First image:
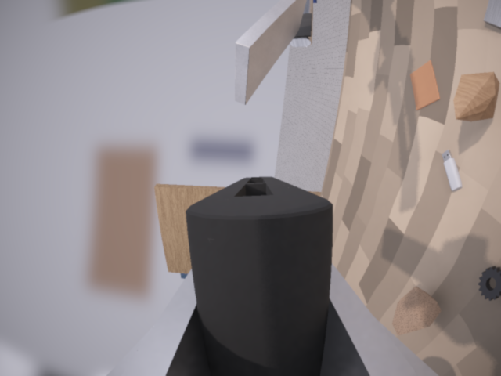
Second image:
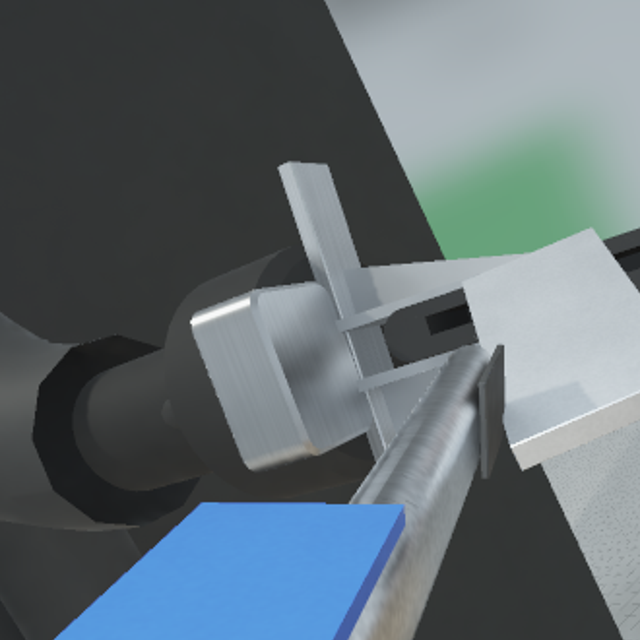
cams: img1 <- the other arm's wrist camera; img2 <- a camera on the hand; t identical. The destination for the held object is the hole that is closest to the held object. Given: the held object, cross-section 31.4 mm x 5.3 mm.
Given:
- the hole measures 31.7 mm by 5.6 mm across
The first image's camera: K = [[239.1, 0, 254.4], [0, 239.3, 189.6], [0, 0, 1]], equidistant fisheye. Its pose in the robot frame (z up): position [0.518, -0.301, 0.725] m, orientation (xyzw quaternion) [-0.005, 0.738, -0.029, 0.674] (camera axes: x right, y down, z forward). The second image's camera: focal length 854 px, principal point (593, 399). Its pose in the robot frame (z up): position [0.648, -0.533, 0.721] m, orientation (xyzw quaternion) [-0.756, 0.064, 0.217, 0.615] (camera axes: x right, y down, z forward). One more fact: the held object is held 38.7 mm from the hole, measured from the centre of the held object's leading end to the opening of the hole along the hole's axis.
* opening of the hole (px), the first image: (256, 180)
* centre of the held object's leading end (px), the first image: (240, 77)
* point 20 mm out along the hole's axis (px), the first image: (253, 125)
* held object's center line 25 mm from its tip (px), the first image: (268, 43)
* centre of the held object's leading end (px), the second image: (530, 264)
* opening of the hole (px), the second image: (589, 273)
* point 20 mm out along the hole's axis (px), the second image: (564, 277)
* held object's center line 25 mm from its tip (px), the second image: (553, 310)
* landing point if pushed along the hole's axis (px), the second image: (585, 259)
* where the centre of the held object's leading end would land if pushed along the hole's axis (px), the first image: (245, 181)
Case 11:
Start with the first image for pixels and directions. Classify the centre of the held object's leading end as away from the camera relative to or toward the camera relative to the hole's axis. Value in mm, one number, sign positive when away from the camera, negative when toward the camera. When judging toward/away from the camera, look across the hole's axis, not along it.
0.1
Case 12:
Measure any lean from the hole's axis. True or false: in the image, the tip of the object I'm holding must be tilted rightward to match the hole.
True
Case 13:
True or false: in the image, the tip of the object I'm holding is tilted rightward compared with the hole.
False
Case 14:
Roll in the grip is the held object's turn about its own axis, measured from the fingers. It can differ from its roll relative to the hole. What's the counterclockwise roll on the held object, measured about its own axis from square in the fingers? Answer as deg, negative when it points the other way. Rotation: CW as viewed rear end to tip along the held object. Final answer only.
19.1
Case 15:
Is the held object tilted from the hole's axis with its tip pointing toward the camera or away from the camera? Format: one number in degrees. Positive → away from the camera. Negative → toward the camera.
-24.8
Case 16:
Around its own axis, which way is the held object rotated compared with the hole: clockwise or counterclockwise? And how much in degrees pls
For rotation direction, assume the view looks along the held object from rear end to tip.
0.3 degrees counterclockwise
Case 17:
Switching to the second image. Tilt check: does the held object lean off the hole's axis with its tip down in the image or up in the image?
up
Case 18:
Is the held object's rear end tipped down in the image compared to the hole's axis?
yes
